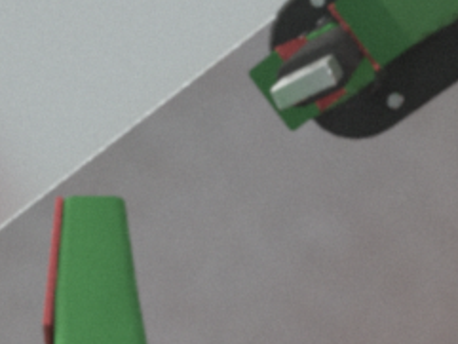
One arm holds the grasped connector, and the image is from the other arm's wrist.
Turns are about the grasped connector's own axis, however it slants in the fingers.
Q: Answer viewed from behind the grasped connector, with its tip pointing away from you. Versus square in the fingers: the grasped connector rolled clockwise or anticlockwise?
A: Anticlockwise
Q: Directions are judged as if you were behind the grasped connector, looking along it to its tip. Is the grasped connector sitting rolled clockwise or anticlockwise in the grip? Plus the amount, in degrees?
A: 11° anticlockwise
